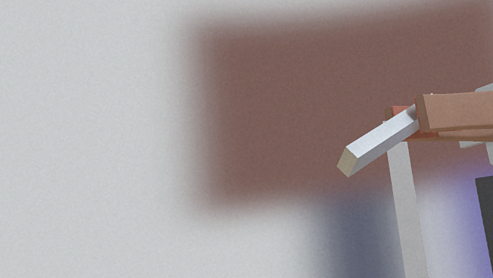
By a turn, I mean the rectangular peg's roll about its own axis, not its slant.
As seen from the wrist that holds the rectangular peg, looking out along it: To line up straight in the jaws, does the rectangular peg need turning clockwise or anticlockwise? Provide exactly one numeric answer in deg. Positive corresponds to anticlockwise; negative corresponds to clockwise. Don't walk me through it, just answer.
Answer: 31
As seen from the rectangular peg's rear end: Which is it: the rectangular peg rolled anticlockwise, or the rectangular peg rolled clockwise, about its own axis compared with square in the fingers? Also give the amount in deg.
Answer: 31 deg clockwise
